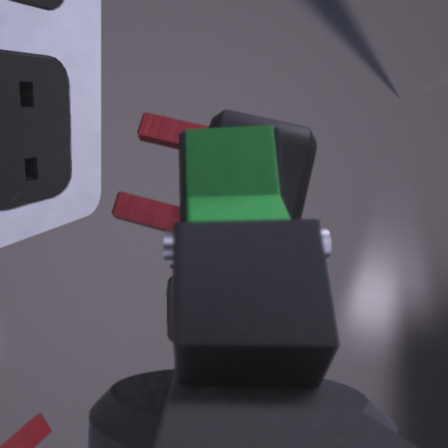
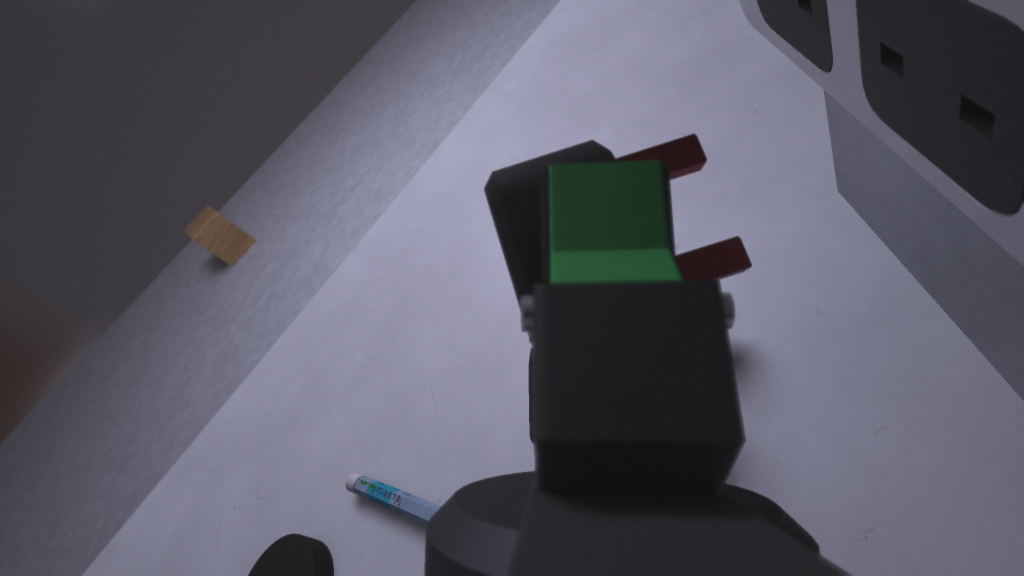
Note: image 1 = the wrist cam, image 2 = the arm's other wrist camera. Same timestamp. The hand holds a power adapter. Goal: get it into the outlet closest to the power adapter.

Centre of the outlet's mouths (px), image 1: (29, 133)
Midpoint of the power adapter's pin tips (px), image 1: (128, 164)
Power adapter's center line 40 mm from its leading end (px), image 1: (284, 202)
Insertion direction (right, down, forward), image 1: [-0.85, -0.22, 0.48]
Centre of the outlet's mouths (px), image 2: (929, 85)
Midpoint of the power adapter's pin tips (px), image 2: (721, 201)
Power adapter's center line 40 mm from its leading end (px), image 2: (522, 263)
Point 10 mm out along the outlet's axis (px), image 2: (865, 116)
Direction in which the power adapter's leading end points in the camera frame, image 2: [0.95, -0.30, -0.03]
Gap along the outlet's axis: 37.2 mm
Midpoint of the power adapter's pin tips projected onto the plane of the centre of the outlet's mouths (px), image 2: (945, 97)
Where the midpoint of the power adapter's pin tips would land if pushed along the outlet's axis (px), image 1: (29, 146)
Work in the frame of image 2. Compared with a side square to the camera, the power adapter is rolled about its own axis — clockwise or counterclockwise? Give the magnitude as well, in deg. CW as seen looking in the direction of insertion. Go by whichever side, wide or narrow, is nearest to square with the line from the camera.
Counterclockwise, 15°
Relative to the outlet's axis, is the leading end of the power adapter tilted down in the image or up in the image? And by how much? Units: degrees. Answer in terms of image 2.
Down, 8°
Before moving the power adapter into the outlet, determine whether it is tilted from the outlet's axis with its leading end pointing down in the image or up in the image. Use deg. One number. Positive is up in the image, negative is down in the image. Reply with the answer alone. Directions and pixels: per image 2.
-8
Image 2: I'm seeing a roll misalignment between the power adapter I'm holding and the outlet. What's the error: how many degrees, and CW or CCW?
33° CW
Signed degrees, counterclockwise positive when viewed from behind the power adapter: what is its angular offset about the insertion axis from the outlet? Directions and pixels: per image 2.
-33
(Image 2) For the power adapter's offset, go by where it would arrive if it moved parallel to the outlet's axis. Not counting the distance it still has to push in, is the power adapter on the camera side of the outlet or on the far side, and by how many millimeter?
On the camera side, 2.8 mm.
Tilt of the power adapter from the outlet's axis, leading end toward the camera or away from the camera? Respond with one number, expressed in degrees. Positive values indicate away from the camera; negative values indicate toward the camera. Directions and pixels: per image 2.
19
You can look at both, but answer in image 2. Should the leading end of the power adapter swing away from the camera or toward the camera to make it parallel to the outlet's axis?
Toward
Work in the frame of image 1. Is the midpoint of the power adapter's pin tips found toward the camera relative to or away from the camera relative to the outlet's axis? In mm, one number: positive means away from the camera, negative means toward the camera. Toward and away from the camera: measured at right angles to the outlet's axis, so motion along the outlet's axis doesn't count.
0.6
